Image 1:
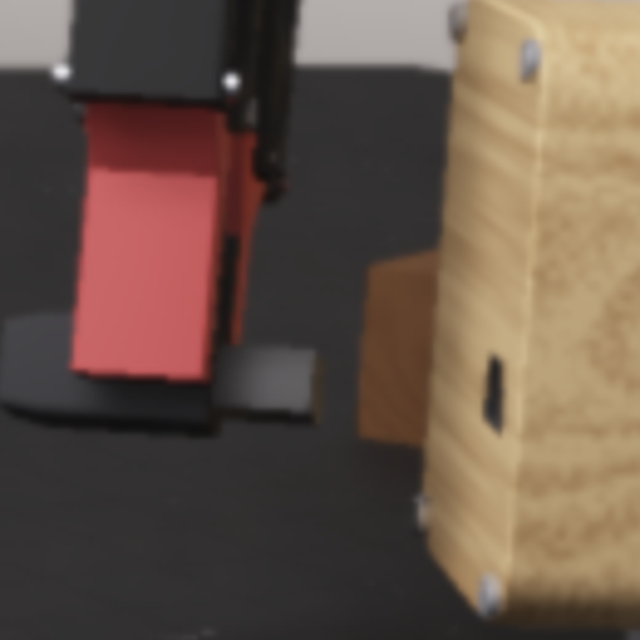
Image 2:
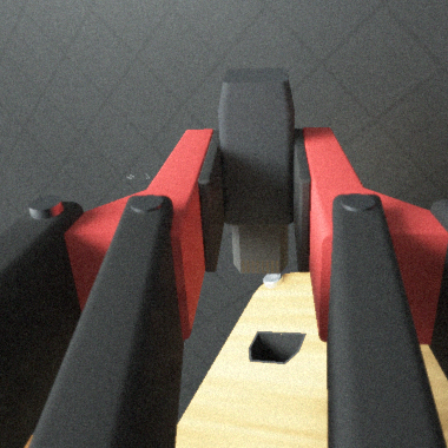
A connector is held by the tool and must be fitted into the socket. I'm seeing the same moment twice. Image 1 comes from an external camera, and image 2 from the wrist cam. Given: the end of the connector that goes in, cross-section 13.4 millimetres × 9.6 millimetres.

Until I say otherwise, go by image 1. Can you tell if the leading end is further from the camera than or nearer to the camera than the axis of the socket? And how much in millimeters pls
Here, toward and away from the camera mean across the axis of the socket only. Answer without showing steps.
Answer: further, 5 mm
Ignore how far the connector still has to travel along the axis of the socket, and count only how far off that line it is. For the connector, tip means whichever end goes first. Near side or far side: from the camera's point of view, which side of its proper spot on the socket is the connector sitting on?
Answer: Far side
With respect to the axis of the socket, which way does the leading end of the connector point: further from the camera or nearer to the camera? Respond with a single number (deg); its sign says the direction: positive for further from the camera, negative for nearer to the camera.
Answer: -17
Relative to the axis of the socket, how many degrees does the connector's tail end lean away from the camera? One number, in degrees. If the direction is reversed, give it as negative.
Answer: 17
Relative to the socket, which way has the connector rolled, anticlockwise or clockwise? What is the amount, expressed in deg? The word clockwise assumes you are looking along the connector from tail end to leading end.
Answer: anticlockwise, 20 degrees
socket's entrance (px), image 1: [495, 392]
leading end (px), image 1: [317, 387]
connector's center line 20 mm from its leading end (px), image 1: [185, 379]
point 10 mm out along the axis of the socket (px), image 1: [429, 390]
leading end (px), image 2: [260, 262]
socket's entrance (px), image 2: [274, 347]
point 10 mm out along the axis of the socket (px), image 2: [263, 317]
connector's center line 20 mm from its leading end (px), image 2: [258, 190]
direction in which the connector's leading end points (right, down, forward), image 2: [0.04, 0.91, 0.40]
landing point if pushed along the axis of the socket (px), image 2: [290, 345]
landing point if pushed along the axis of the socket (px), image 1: [488, 393]
